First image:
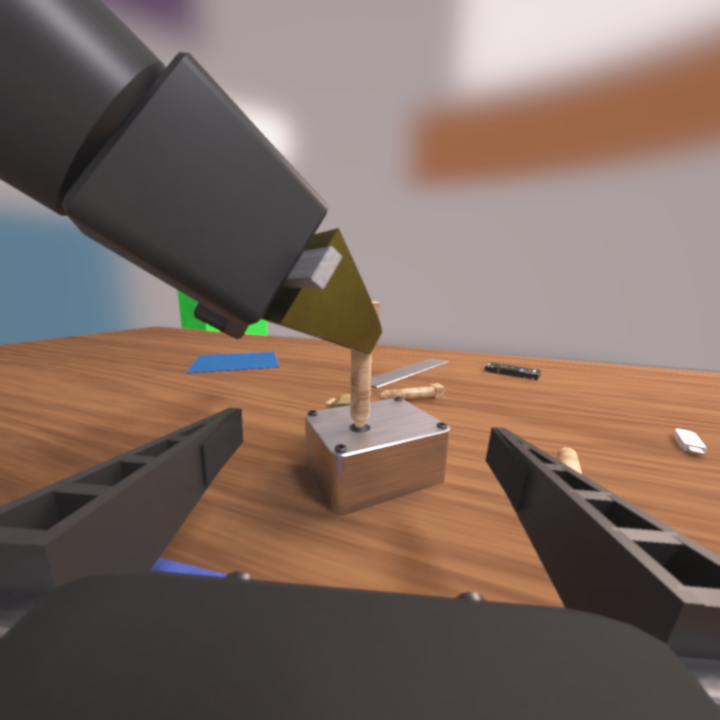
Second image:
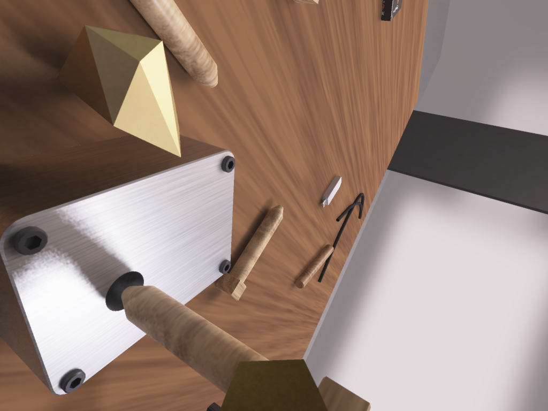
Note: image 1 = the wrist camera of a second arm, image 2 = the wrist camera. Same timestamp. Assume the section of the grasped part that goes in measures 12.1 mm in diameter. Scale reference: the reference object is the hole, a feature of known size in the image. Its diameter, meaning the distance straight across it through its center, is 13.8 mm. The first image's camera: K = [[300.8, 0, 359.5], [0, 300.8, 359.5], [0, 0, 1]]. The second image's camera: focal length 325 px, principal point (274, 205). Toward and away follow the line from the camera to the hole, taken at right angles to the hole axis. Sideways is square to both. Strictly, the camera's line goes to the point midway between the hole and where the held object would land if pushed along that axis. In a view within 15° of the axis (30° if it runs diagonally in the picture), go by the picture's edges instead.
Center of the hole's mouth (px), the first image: (359, 427)
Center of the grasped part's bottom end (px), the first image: (359, 425)
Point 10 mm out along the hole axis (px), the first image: (359, 412)
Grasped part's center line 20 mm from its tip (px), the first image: (360, 395)
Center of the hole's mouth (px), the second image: (125, 291)
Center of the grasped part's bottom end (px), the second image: (128, 293)
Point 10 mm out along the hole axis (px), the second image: (146, 305)
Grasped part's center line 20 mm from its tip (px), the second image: (171, 323)
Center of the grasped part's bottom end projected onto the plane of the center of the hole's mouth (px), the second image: (125, 291)
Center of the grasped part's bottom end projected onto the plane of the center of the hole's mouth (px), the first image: (359, 427)
